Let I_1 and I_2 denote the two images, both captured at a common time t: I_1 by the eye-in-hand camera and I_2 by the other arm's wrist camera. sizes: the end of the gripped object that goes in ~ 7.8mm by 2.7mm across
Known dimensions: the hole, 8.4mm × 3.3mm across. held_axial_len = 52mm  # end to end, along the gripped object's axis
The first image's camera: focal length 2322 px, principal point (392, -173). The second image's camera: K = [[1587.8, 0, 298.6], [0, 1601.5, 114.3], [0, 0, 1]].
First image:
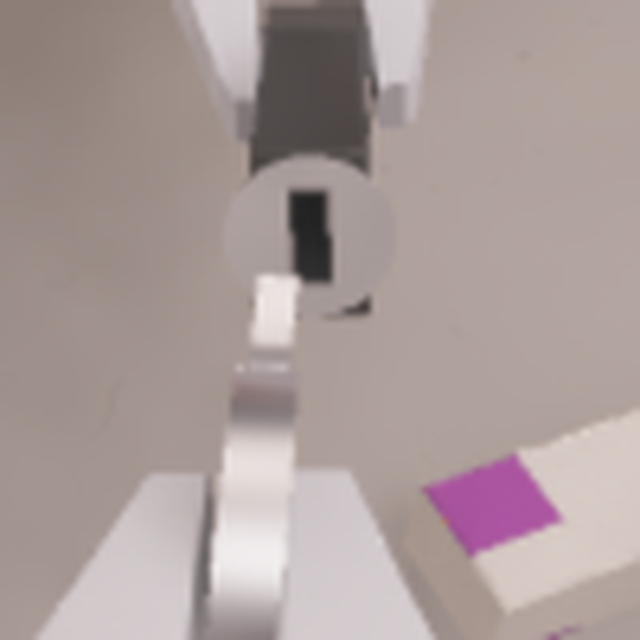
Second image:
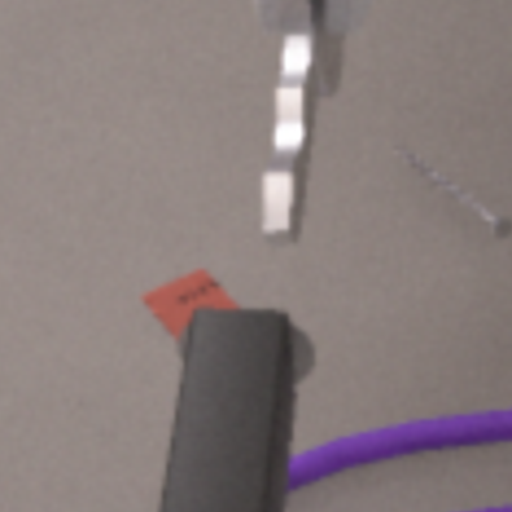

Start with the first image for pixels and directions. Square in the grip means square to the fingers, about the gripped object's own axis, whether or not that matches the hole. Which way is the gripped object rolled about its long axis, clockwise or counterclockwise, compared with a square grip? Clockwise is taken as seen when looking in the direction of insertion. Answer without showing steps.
clockwise
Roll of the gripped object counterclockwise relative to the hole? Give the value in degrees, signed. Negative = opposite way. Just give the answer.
-7
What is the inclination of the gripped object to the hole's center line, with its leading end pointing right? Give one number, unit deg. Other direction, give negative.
1
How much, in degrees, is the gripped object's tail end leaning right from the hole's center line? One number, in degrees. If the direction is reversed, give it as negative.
-1
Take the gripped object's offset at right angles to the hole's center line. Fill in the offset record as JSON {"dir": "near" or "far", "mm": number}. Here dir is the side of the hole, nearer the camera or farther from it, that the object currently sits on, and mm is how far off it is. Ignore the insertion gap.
{"dir": "near", "mm": 2}
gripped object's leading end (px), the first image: (277, 287)
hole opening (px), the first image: (310, 236)
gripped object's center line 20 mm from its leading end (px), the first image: (263, 425)
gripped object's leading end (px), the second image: (278, 238)
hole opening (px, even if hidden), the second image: (246, 352)
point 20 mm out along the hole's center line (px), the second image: (266, 200)
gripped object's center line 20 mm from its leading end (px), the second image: (296, 101)
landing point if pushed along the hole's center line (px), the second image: (265, 340)
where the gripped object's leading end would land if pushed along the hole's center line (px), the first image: (283, 213)
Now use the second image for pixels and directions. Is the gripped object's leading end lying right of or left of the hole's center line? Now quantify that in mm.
right, 2 mm
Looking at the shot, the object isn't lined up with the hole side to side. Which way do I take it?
Left
